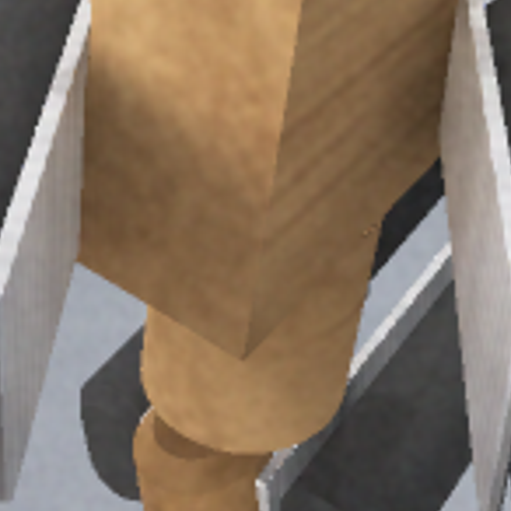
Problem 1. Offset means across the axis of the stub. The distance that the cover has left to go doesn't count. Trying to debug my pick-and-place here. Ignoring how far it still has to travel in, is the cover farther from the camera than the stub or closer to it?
Closer
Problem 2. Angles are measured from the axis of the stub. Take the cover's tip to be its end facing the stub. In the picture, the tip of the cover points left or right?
left
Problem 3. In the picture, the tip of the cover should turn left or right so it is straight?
right
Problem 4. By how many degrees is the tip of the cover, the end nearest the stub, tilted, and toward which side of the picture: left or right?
11.6° to the left
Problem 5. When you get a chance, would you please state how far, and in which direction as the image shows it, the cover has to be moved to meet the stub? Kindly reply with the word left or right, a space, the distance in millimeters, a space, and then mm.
left 4.5 mm
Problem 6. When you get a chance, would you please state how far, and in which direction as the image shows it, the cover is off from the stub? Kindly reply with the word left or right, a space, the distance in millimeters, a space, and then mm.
right 4.5 mm
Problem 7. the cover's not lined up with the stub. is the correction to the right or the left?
to the left
